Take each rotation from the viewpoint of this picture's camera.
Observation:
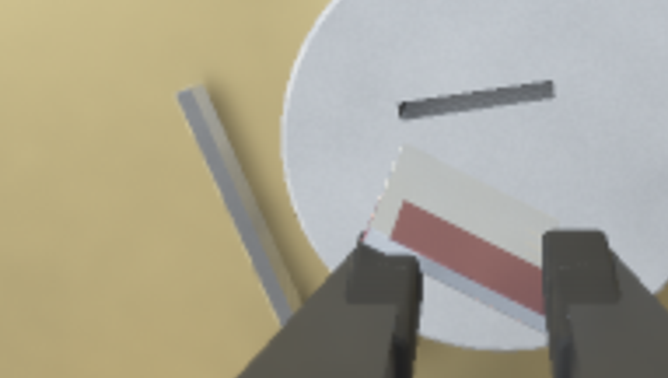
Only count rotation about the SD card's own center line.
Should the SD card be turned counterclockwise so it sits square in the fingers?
yes
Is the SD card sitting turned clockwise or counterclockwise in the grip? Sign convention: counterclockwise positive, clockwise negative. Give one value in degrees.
-27
